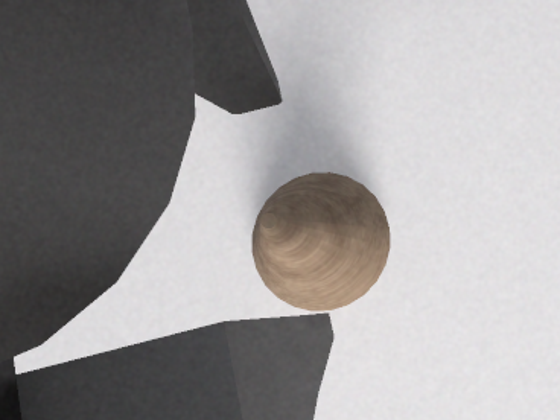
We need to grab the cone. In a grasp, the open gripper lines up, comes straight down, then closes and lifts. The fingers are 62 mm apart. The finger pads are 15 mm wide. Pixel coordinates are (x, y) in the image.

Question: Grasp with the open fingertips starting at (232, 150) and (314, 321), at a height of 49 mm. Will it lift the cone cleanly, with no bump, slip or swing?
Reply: Yes
